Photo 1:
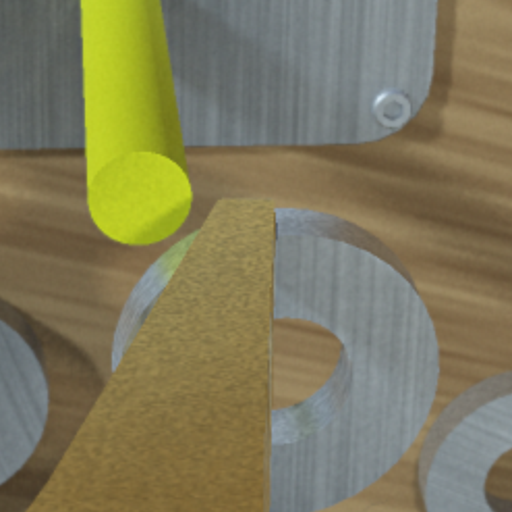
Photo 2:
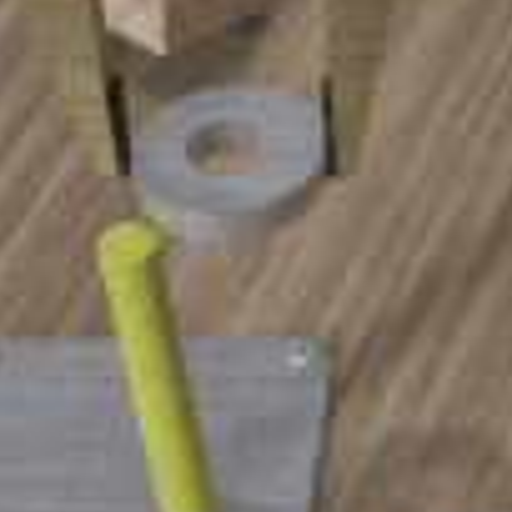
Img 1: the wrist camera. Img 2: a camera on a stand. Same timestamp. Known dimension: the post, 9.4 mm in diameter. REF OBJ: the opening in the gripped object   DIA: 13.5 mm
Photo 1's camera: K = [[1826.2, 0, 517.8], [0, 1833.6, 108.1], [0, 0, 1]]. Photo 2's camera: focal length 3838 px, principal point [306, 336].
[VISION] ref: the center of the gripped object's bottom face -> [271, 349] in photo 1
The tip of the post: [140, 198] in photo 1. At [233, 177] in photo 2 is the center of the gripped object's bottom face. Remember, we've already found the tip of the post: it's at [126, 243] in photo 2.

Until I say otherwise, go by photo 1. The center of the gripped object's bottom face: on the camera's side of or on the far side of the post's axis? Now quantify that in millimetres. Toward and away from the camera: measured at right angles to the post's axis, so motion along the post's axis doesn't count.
17 mm to the far side
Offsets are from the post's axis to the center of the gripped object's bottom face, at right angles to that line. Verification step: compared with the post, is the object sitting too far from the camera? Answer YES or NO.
YES
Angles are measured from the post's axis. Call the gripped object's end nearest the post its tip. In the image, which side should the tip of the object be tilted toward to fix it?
Right
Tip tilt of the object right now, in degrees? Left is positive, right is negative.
+2°
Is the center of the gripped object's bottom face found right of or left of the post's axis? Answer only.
Right
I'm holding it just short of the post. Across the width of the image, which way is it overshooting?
To the right.
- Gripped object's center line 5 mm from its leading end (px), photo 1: [279, 375]
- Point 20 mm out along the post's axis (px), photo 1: [149, 296]
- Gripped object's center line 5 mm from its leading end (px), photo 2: [229, 153]
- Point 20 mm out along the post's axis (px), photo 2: [104, 148]
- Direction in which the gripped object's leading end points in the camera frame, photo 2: [0.12, 0.72, 0.68]
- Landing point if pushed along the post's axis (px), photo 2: [235, 185]
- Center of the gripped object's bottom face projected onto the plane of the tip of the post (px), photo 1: [270, 341]
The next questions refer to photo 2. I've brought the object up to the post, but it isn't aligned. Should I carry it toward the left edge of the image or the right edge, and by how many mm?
The left edge, 18 mm
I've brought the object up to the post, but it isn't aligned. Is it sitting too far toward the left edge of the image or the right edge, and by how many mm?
The right edge, 18 mm
